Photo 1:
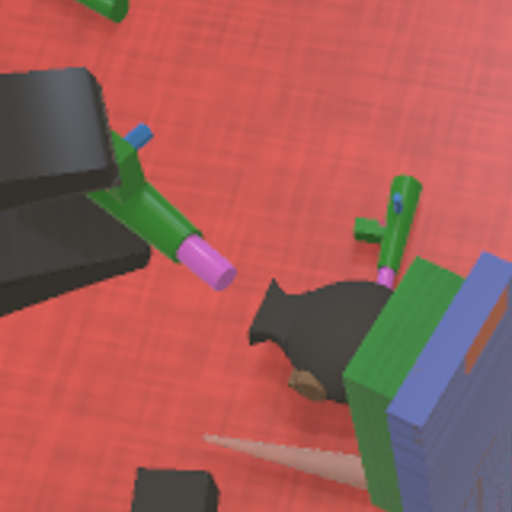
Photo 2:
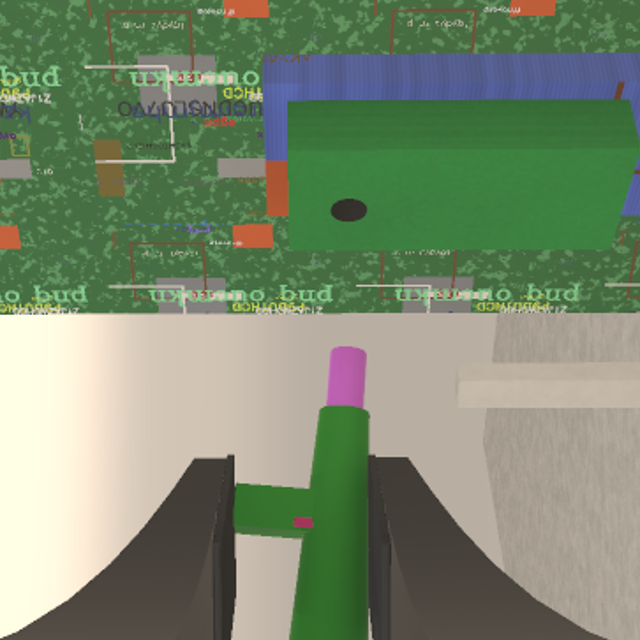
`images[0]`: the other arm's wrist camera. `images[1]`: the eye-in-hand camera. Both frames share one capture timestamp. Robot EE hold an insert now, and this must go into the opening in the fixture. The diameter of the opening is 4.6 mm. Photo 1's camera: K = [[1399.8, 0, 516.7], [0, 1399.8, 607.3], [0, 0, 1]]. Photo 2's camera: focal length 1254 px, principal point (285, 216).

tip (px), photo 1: (226, 279)
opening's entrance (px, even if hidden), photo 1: (390, 334)
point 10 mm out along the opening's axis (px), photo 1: (324, 303)
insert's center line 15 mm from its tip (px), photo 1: (144, 210)
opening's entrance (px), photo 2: (348, 210)
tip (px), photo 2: (348, 352)
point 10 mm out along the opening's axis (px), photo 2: (351, 275)
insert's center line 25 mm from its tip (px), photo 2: (332, 583)
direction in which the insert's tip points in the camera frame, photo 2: [0.09, -0.90, 0.43]
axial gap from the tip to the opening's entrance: 23 mm
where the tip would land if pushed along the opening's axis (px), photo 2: (343, 193)
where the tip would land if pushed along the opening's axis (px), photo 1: (377, 351)
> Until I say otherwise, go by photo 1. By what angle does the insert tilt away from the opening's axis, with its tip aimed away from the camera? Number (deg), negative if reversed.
-1
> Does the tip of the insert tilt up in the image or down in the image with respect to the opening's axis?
down
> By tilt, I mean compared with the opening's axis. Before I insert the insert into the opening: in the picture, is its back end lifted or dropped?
Lifted
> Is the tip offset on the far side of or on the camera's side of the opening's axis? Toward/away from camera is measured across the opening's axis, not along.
camera's side
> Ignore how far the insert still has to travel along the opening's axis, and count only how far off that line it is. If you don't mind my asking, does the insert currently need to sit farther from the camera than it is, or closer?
farther
